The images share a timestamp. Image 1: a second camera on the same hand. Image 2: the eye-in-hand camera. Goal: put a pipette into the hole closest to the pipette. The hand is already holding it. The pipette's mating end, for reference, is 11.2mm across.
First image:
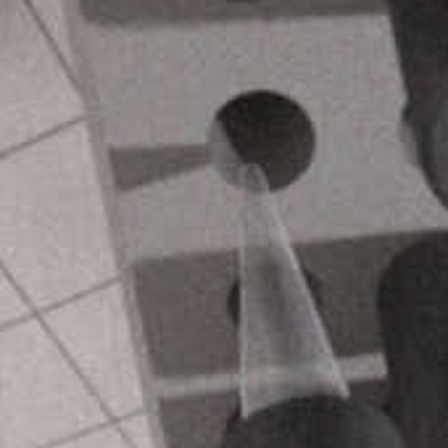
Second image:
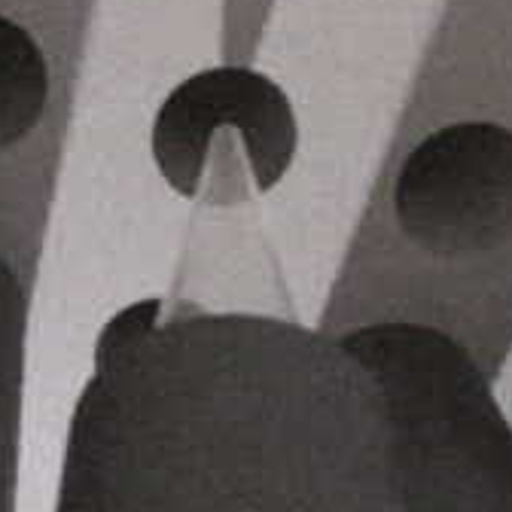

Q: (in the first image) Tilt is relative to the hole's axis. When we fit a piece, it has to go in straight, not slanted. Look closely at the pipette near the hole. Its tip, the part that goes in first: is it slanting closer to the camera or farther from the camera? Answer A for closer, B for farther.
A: A
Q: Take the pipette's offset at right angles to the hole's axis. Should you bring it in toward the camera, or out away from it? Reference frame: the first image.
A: In toward the camera
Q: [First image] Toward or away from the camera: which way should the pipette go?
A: Toward the camera
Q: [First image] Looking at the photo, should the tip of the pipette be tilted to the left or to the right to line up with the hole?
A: To the right.
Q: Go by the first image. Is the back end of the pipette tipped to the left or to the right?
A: right
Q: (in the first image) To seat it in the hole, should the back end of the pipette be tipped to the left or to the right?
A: left
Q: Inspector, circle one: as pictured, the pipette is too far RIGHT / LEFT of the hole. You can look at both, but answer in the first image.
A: Left
